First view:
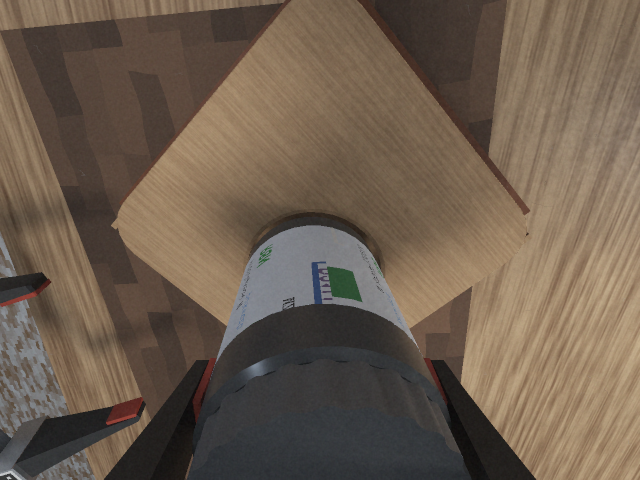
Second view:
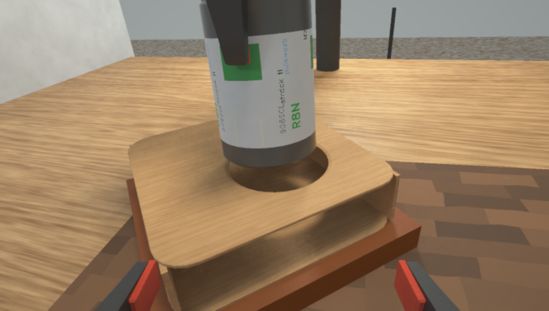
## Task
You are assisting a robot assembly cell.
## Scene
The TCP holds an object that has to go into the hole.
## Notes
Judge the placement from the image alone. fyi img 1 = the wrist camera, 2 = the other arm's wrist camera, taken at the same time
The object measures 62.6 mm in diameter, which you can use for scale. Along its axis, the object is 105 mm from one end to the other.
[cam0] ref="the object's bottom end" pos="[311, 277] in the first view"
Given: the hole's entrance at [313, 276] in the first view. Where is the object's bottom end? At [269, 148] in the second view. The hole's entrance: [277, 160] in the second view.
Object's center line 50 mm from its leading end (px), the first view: [316, 343]
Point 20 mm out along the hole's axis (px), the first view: [311, 298]
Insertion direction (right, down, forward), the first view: [0.04, -0.41, 0.91]
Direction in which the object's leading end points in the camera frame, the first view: [-0.06, -0.37, 0.93]
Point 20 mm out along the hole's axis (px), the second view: [275, 134]
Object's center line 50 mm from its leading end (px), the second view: [262, 74]
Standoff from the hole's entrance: 9.3 mm
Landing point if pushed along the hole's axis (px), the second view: [270, 160]
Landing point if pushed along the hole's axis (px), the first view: [312, 267]
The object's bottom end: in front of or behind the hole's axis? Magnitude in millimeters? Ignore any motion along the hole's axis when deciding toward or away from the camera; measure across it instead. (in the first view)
In front, 4.8 mm
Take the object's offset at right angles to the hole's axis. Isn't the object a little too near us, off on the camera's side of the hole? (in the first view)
Yes
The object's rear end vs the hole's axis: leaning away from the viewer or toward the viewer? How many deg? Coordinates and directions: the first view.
Toward, 3°
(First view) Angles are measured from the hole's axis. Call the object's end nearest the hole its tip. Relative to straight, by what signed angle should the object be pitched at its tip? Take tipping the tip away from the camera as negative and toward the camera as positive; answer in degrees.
+3°
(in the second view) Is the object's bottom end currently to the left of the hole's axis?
Yes
